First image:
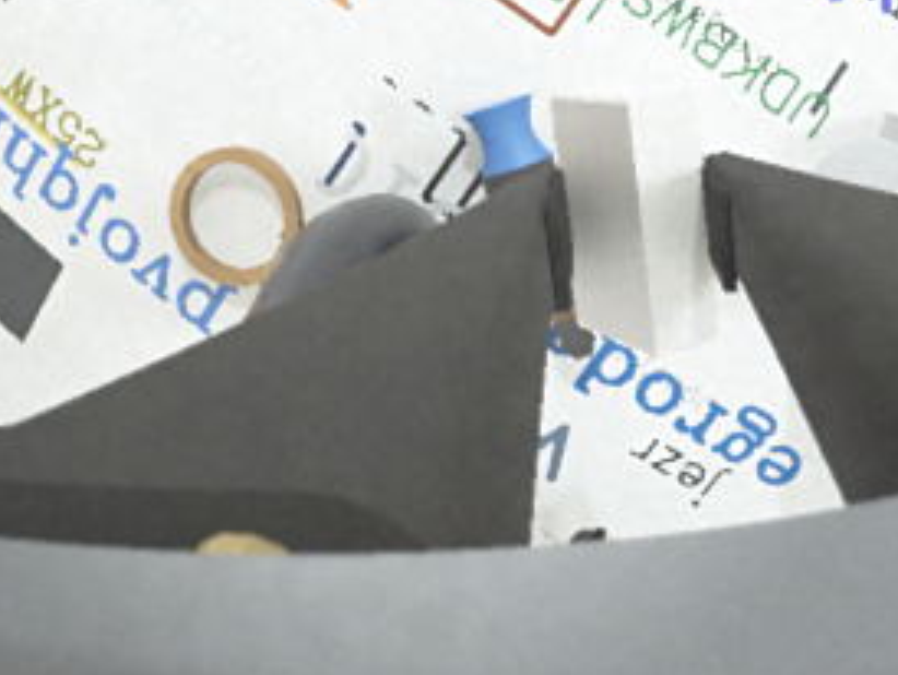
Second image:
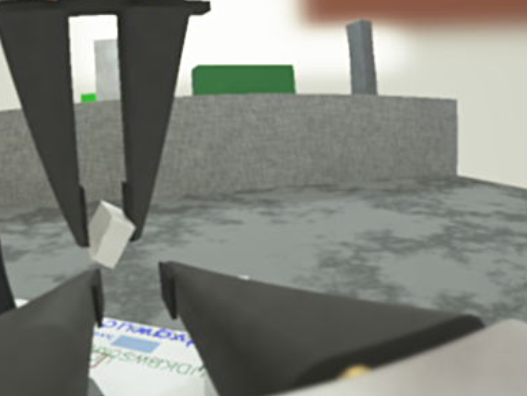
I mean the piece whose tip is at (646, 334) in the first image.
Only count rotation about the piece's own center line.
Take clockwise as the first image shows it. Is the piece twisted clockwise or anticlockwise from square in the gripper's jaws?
anticlockwise

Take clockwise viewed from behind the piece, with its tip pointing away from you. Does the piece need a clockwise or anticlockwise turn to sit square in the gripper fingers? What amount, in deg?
32° clockwise

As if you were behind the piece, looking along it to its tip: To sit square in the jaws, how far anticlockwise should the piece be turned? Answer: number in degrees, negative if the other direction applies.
-32

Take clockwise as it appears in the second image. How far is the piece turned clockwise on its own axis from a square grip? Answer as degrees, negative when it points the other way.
32
